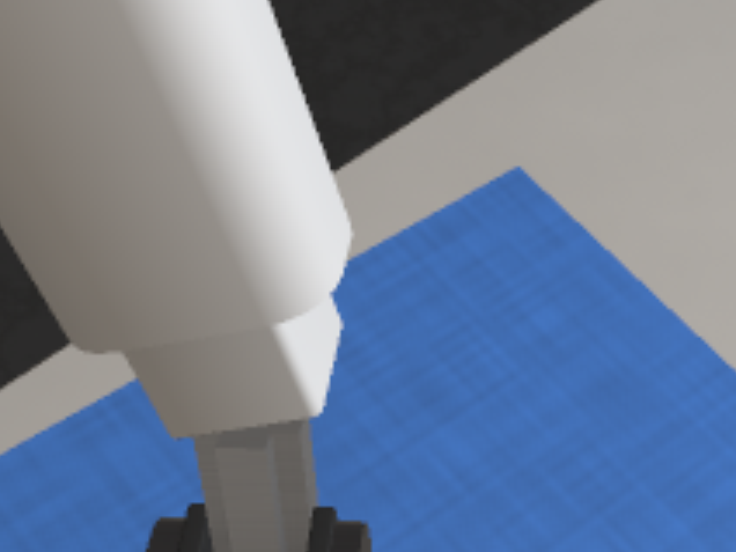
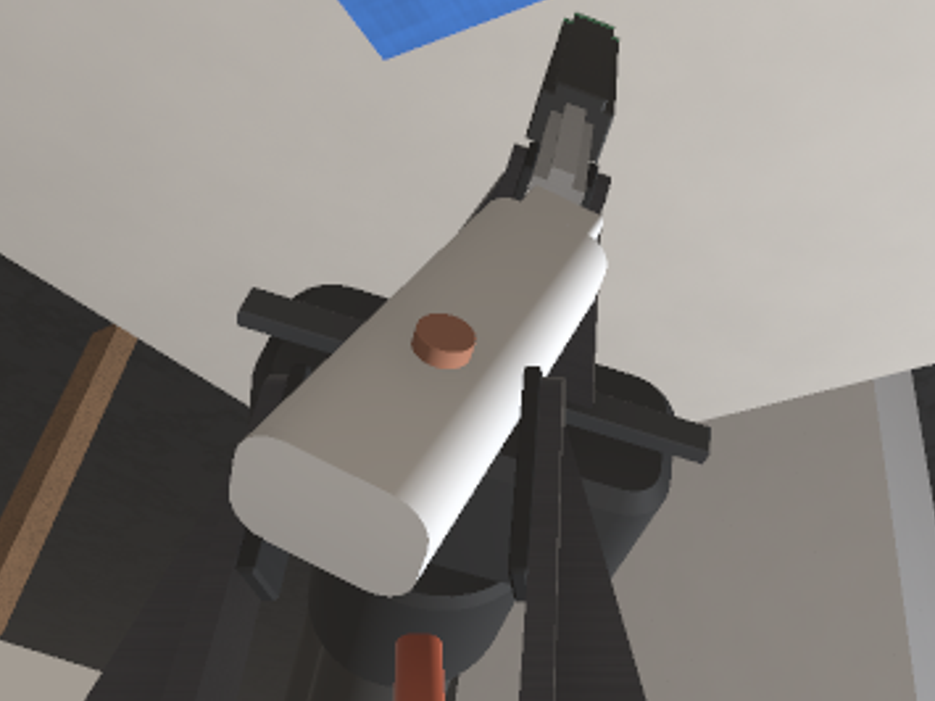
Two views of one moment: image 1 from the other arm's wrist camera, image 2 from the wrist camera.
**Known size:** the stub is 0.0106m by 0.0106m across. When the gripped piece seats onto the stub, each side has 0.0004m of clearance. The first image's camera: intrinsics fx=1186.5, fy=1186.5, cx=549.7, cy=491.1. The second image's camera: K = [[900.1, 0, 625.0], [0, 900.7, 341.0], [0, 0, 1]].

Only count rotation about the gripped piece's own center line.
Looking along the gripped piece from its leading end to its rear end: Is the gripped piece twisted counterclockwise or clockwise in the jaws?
counterclockwise
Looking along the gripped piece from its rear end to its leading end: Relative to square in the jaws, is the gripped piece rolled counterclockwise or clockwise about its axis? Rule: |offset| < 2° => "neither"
clockwise
